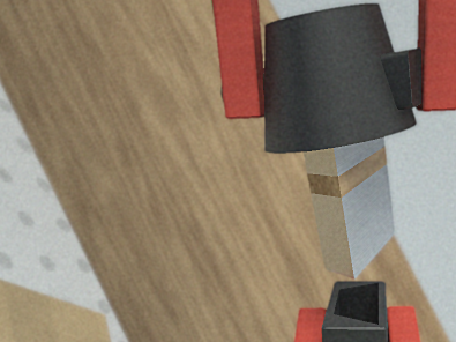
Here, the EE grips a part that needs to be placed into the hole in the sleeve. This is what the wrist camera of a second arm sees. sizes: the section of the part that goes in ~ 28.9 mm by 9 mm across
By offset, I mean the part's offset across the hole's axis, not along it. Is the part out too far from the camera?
Yes

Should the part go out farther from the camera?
No

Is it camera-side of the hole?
No.

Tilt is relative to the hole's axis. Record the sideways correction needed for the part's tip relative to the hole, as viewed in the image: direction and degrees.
Left, 8°

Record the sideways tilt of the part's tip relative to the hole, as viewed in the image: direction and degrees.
Right, 8°

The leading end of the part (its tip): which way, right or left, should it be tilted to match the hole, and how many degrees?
Left, 8°

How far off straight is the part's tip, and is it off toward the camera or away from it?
6°, away from the camera

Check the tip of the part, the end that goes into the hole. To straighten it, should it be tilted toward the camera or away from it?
Toward the camera

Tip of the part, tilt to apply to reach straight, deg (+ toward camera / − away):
6°

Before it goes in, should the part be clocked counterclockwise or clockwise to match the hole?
counterclockwise

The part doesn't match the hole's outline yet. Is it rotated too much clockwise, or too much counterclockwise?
It's rotated too much clockwise.

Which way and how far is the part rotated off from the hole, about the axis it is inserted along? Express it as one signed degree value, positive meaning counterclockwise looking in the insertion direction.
-19°
